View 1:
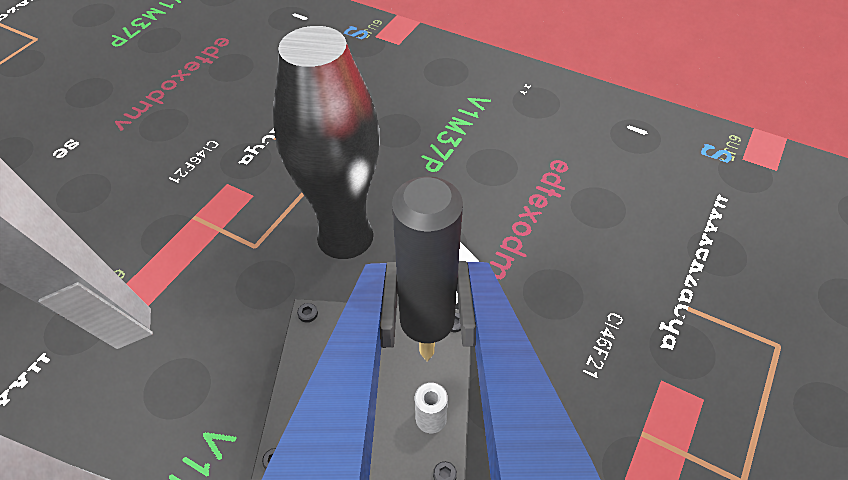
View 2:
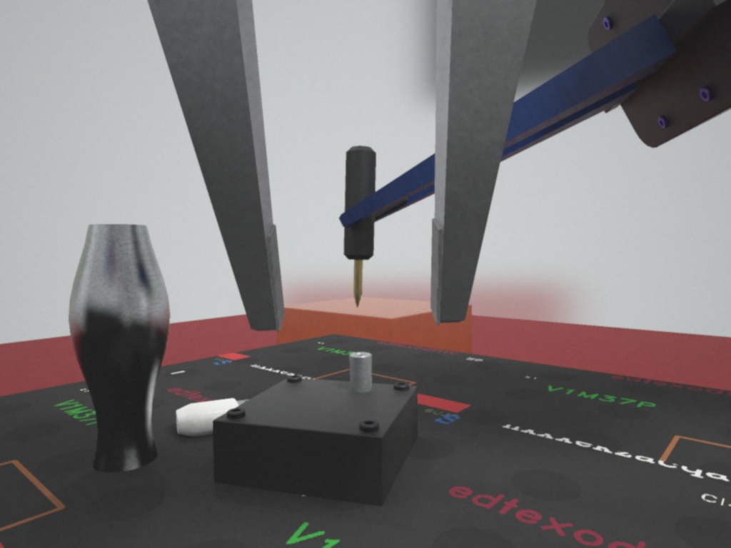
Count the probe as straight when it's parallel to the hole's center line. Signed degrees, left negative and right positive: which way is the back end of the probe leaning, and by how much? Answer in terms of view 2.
+2.1°
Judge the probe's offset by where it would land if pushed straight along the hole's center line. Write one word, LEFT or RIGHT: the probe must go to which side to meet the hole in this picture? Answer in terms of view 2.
RIGHT
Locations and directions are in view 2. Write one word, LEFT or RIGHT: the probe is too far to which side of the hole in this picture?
LEFT
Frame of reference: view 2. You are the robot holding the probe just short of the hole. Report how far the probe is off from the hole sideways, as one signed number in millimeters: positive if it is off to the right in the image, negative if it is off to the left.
-1 mm
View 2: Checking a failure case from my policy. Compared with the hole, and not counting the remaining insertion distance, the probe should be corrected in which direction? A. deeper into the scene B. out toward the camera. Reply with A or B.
A
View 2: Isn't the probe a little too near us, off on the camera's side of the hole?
Yes
